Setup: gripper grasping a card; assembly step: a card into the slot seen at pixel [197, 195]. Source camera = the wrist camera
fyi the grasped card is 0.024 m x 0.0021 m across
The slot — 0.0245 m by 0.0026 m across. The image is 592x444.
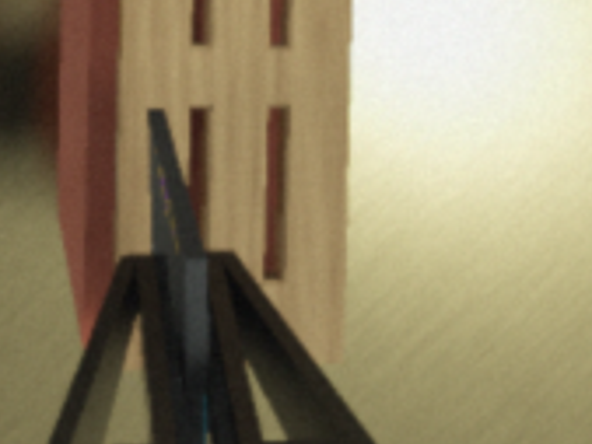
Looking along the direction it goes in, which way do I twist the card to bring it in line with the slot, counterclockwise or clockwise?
Twist it 4° clockwise.
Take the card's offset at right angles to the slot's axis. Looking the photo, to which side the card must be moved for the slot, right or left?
Right
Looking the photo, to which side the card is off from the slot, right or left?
Left
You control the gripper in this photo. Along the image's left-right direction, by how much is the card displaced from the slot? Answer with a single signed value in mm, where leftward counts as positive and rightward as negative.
+7 mm
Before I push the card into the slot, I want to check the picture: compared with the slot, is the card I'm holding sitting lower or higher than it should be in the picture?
higher
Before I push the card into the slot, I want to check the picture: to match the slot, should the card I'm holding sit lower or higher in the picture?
lower
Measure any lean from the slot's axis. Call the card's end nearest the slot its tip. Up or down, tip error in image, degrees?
Up 12°
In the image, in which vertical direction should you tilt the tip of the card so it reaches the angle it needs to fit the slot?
Down
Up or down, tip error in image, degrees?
Up 12°
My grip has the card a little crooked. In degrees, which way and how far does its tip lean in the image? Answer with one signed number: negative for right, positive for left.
-4°
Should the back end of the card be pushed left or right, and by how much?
Right, 4°
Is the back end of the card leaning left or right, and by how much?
Left, 4°
